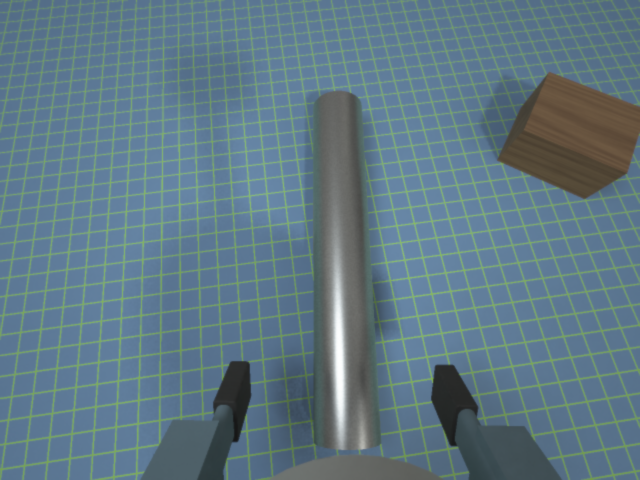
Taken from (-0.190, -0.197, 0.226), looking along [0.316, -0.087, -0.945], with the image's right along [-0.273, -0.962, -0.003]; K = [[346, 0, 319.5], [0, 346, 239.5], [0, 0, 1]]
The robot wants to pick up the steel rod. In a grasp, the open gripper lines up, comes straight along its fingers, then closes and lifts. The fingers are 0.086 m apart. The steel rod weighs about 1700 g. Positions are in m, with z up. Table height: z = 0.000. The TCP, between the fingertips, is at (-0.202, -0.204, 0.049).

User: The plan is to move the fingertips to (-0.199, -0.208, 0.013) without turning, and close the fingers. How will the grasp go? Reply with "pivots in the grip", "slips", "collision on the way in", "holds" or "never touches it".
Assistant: pivots in the grip

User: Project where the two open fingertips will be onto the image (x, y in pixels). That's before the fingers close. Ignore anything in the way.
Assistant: (269, 368) and (418, 370)
